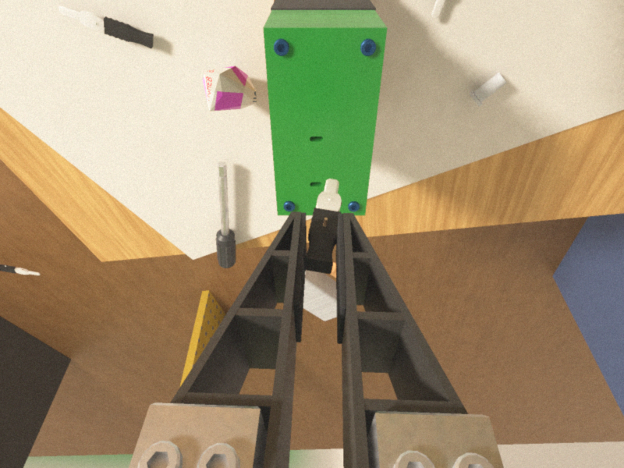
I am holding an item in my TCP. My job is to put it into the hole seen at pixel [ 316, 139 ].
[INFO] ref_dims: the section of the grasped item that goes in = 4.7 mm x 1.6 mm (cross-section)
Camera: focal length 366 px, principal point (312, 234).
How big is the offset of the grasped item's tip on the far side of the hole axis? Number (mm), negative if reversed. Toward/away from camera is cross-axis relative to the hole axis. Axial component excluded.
10

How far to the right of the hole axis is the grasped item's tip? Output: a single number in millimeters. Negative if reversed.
5

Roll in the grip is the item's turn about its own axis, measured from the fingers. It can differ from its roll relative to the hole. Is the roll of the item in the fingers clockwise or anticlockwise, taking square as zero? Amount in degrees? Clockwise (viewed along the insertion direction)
Clockwise, 6.1°

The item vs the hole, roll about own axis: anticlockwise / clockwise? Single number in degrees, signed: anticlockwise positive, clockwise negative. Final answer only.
-6.1

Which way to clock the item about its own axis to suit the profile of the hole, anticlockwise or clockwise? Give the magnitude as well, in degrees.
Anticlockwise, 6.1°

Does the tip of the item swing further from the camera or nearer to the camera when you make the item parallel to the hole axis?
Nearer

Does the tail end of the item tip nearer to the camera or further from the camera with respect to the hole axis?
Nearer

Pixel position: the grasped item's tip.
(332, 180)

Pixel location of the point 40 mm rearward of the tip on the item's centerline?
(320, 248)

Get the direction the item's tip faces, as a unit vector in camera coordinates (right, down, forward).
[0.13, -0.59, 0.80]

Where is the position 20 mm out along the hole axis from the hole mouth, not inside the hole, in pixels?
(316, 165)

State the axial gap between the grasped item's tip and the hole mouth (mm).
15 mm

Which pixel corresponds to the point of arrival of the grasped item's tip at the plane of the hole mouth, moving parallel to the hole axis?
(331, 160)

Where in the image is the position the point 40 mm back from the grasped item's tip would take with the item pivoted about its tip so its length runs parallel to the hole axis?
(338, 256)
